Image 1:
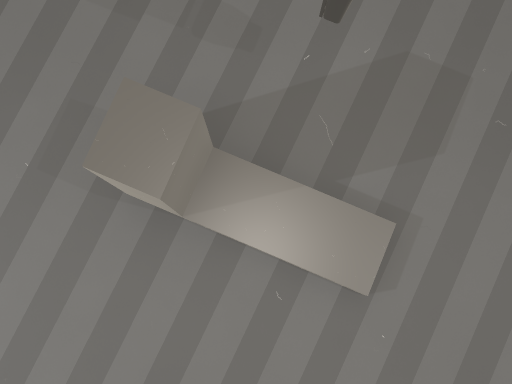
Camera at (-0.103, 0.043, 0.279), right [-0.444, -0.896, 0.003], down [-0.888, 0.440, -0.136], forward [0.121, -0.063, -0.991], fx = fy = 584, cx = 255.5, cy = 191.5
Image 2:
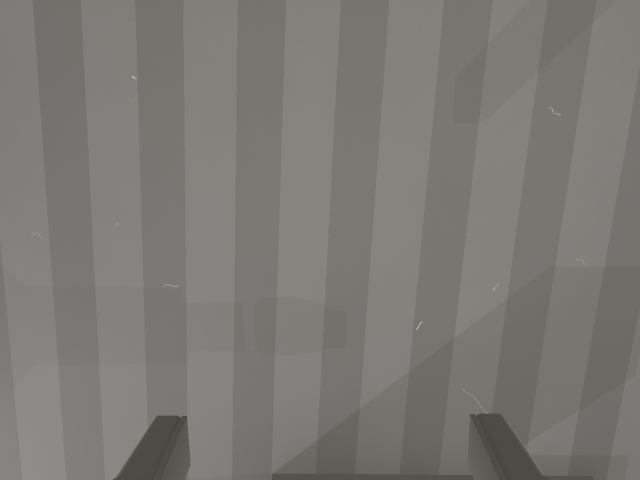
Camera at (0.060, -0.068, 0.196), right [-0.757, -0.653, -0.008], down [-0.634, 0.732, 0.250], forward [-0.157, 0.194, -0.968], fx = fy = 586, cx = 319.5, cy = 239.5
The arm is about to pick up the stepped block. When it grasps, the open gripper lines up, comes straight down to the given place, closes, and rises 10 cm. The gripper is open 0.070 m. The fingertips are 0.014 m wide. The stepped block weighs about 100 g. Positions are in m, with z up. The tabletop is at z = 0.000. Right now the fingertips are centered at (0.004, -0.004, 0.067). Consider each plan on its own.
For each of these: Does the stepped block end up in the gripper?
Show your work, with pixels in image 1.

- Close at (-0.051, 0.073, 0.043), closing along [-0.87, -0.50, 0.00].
Open fingertips: (62, 144) and (203, 238)
Their height above the table: 0.043 m
Way in: clear.
The fingers overlap it by 0.031 m from their tips.
Width at the pads: 0.031 m
Once gripped, the pads press on it about 5° from head-on.
Weight: about 100 g
Center of mass: (197, 176), 0.025 m horizontally from the middle of where it's gripped
The pads can hold that.
Answer: Yes.

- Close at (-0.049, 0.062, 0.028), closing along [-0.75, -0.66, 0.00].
Open fingertips: (86, 150) and (234, 210)
Their height above the table: 0.028 m
Way in: clear.
The fingers overlap it by 0.046 m from their tips.
Width at the pads: 0.030 m
Once gripped, the pads press on it head-on.
Weight: about 100 g
Center of mass: (197, 176), 0.019 m horizontally from the middle of where it's gripped
The pads can hold that.
Answer: Yes.

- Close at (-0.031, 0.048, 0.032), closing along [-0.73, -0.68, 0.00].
Open fingertips: (93, 99) and (243, 156)
Their height above the table: 0.032 m
Way in: clear.
The fingers overlap it by 0.042 m from their tips.
Width at the pads: 0.030 m
Once gripped, the pads press on it head-on.
Weight: about 100 g
Center of mass: (197, 176), 0.023 m horizontally from the middle of where it's gripped
The pads can hold that.
Answer: Yes.

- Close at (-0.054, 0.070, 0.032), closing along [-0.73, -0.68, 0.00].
Open fingertips: (70, 168) and (223, 226)
Their height above the table: 0.032 m
Way in: clear.
The fingers overlap it by 0.042 m from their tips.
Width at the pads: 0.030 m
Once gripped, the pads press on it head-on.
Weight: about 100 g
Center of mass: (197, 176), 0.023 m horizontally from the middle of where it's gripped
The pads can hold that.
Answer: Yes.

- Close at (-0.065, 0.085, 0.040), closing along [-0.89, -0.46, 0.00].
Open fingertips: (54, 183) and (189, 285)
Their height above the table: 0.040 m
Way in: clear.
Between the pads: nothing. They close 0.007 m to the side of it.
Answer: No.
